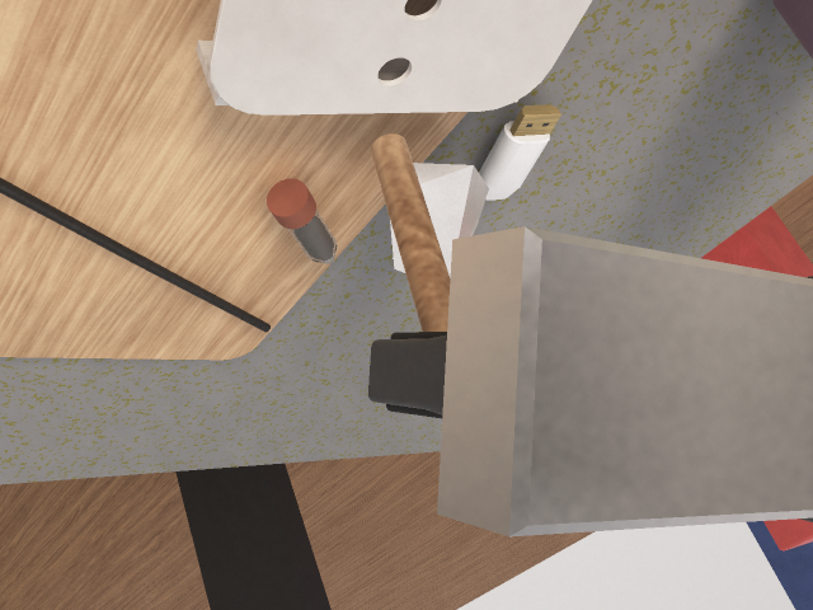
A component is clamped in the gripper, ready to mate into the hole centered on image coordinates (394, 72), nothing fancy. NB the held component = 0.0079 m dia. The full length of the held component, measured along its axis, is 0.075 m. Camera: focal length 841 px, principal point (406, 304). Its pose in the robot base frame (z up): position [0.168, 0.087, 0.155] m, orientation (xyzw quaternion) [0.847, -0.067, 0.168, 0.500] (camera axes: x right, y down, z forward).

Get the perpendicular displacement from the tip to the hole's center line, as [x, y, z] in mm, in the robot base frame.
[11.2, -6.3, 0.0]

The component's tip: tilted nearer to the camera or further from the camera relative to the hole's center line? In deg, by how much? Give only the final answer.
Further, 6 degrees

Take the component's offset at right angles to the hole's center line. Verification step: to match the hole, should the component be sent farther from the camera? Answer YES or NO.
YES

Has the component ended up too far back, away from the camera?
No

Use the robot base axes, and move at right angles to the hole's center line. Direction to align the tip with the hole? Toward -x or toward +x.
+x

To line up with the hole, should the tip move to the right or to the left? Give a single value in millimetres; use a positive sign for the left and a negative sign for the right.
-8.4

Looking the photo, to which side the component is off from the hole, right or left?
Left

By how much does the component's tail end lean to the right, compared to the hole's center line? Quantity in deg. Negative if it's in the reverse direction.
-6

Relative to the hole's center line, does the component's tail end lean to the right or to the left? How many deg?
Left, 6 degrees

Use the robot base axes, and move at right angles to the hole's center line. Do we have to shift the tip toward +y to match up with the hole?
No

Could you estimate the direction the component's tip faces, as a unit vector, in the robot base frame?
[0.13, -0.07, -0.99]
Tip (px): (387, 143)
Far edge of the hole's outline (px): (399, 83)
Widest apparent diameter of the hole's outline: 37 px
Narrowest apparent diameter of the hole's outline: 24 px
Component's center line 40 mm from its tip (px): (433, 295)
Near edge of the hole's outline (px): (389, 60)
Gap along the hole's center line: 25.0 mm
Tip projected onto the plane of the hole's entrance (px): (349, 62)
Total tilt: 8 degrees
